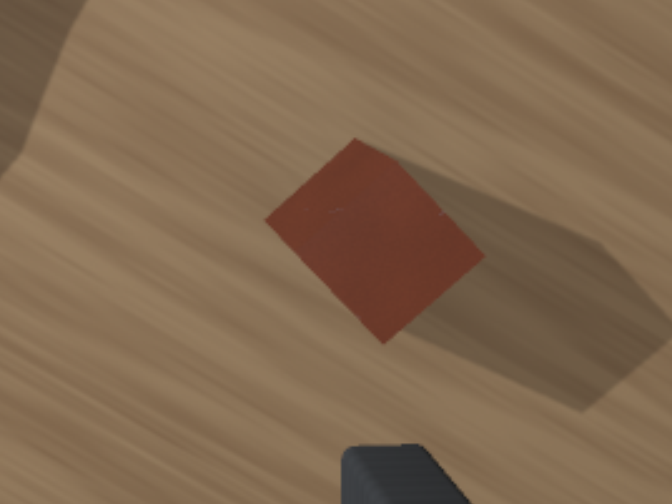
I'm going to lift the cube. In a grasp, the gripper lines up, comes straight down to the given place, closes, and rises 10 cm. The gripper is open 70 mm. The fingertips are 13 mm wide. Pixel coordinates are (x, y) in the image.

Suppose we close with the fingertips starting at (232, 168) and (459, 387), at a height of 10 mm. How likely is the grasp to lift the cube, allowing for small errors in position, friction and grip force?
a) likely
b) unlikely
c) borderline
a
